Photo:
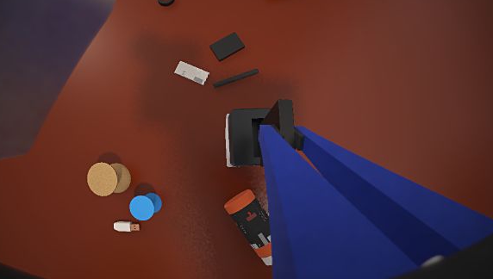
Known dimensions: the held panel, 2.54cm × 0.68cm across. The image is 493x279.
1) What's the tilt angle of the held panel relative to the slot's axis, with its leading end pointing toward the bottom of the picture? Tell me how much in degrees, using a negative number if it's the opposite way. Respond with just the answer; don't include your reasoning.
8
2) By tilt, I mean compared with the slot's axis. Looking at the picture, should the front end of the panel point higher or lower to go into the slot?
higher
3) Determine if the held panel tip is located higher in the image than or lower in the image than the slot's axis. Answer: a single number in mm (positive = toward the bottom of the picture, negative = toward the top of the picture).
8.0
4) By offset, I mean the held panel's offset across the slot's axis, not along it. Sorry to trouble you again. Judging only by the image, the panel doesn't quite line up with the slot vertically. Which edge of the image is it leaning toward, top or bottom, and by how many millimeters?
Bottom, 8.0 mm
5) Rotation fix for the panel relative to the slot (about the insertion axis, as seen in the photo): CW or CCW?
CCW
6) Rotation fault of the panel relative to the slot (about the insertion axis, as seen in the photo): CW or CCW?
CW
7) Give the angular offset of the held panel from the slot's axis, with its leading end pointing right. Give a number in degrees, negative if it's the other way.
-1
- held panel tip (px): x=265, y=145
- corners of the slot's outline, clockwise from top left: x=251, y=118, x=263, y=117, x=266, y=156, x=253, y=157
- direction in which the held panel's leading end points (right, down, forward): [-0.07, 0.38, 0.92]
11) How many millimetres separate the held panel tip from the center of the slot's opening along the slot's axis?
Can't tell exactly when looking along the axis: probably 16 to 36 mm. A look from the side would settle it.
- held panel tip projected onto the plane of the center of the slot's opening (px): x=255, y=148
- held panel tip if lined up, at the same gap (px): x=269, y=132
